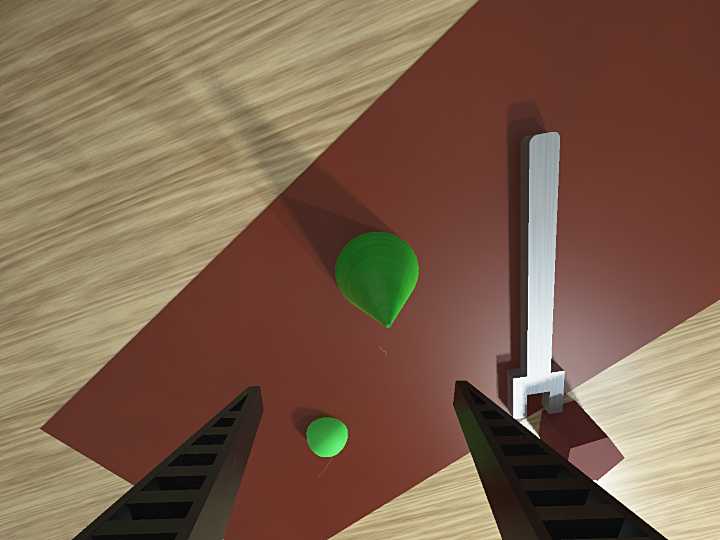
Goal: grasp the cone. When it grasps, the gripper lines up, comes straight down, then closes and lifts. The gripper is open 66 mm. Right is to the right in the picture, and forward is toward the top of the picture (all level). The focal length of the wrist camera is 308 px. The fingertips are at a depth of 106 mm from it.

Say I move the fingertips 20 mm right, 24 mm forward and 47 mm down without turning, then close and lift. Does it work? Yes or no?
No
